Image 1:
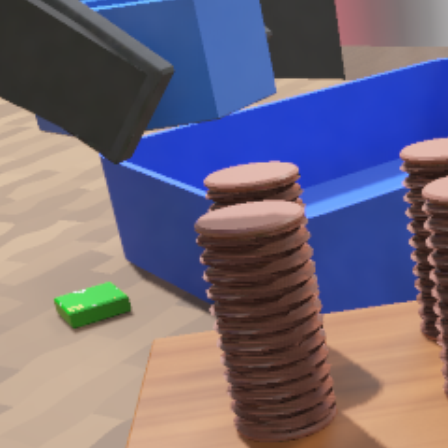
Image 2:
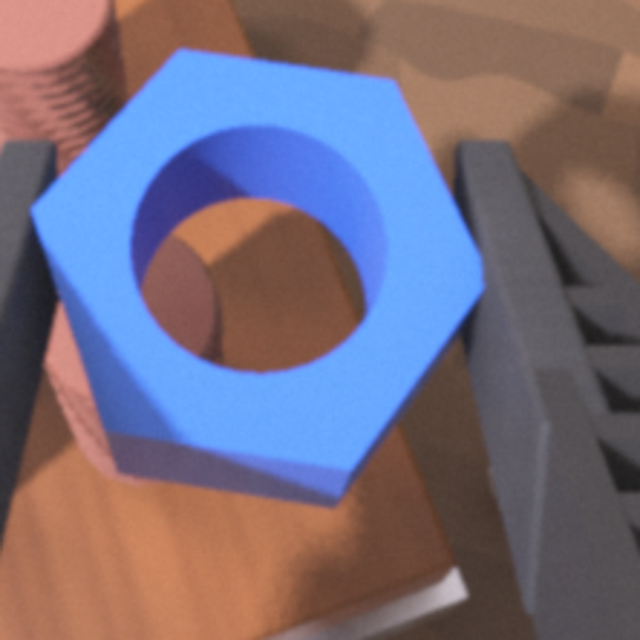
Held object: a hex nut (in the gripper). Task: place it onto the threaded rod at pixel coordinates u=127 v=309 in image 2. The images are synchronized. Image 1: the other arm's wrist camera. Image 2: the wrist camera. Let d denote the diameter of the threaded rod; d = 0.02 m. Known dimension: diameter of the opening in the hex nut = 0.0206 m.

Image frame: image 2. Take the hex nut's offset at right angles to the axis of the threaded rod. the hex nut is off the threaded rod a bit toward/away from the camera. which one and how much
toward, 7.8 mm
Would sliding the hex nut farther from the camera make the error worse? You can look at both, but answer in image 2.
No
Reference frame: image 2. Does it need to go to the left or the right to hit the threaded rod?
left
